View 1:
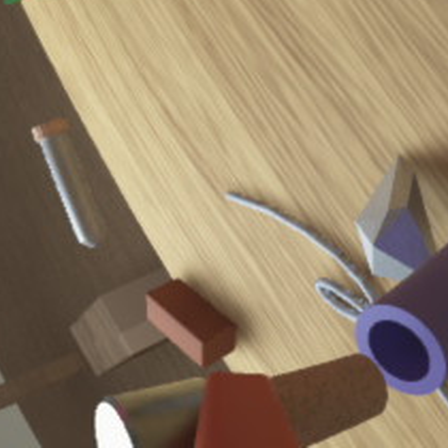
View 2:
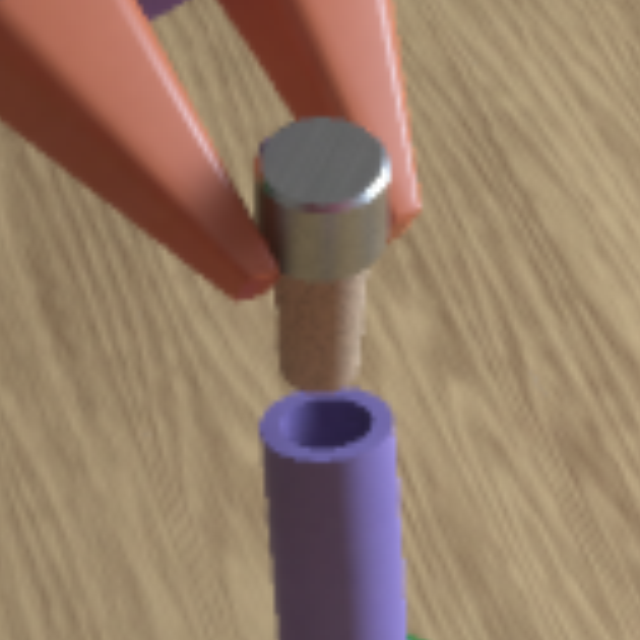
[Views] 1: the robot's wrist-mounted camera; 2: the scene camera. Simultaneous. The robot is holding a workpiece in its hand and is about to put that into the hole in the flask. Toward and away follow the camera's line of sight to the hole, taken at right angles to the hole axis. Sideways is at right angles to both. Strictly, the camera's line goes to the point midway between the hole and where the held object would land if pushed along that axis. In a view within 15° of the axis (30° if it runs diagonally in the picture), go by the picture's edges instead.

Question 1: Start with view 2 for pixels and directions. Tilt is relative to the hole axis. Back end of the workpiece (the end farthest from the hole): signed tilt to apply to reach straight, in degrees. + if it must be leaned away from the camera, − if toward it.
16°
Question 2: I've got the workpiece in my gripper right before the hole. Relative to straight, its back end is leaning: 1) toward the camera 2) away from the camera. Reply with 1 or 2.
1
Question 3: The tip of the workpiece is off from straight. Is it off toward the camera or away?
away
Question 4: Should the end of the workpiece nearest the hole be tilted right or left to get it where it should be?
right
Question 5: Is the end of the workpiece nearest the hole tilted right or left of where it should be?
left
